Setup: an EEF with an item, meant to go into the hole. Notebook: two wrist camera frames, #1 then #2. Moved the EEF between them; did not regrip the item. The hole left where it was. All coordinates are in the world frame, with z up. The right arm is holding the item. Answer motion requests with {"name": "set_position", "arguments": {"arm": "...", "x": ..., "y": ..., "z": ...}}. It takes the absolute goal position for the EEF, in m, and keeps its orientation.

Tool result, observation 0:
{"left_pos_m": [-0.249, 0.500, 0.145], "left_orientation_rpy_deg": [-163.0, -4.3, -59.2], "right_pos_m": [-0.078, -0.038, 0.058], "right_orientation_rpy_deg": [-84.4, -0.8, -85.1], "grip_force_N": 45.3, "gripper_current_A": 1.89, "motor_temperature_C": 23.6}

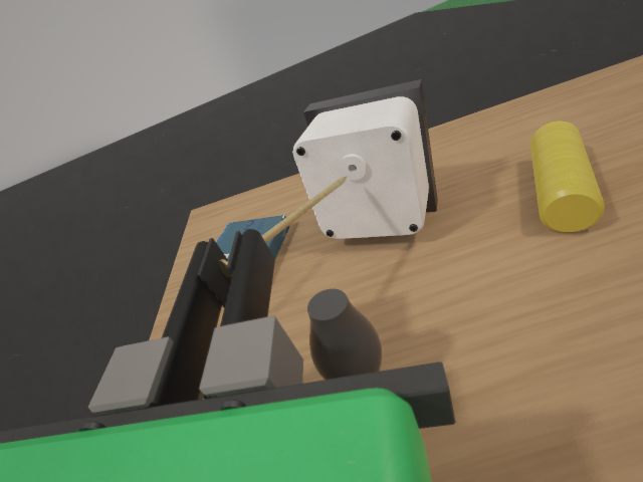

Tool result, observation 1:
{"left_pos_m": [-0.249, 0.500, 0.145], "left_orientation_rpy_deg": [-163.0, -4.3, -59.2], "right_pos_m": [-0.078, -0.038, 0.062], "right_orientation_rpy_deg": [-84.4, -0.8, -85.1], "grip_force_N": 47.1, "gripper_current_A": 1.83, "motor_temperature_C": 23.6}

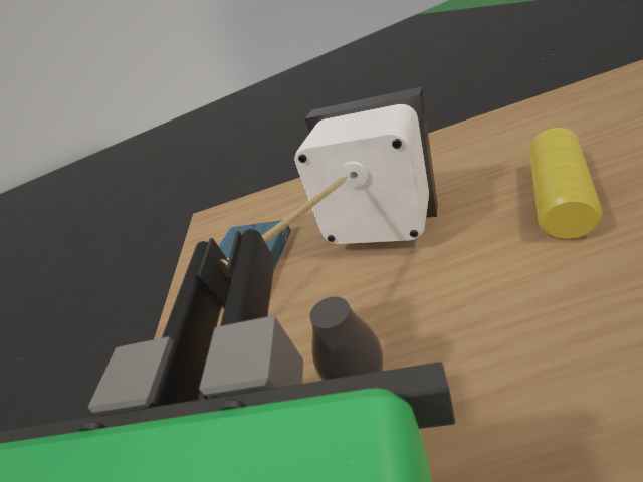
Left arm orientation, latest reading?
[-163.0, -4.3, -59.2]
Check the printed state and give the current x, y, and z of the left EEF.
[-0.249, 0.500, 0.145]
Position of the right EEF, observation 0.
[-0.078, -0.038, 0.058]
